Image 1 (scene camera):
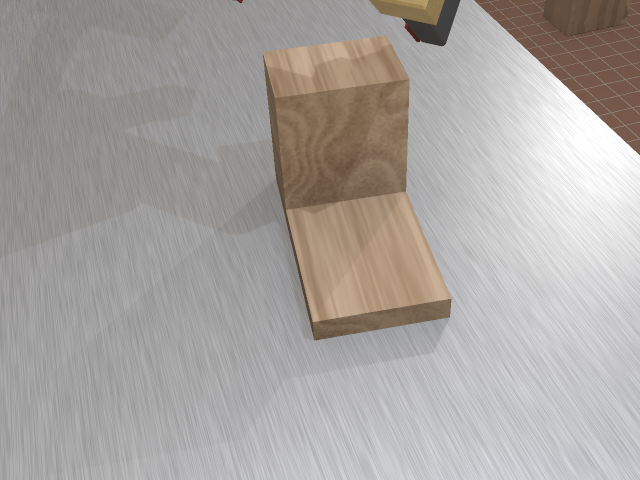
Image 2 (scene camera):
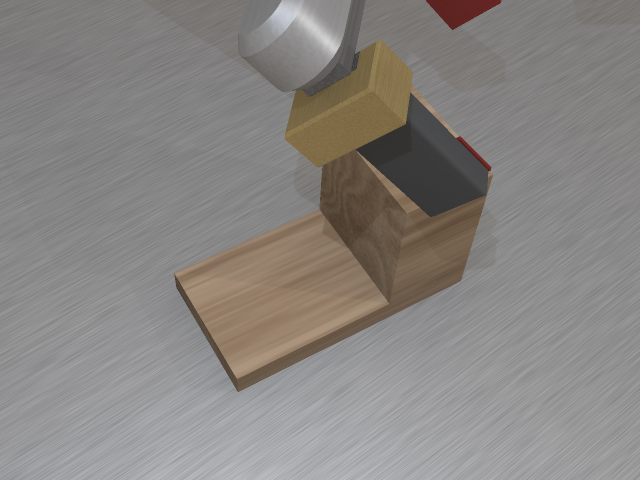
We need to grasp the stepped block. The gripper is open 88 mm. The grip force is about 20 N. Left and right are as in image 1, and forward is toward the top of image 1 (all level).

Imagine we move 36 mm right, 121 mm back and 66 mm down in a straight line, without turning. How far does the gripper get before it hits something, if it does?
About 36 mm
